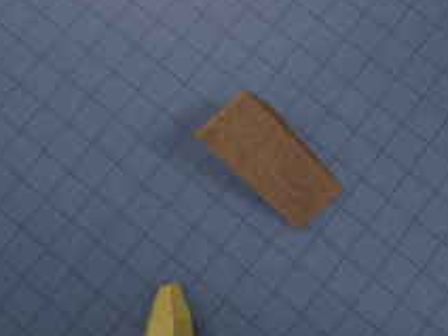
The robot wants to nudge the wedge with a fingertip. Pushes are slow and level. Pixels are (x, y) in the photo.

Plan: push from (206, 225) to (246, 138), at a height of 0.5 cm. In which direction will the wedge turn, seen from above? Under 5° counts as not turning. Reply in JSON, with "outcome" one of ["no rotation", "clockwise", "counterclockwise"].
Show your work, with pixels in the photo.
In the photo, it goes mostly up.
The center of mass is at (265, 150). Projected to the push's height, it's at (270, 152).
The push's line passes left of the center of mass.
Pushing up, left of the center of mass, turns it clockwise.
Answer: {"outcome": "clockwise"}
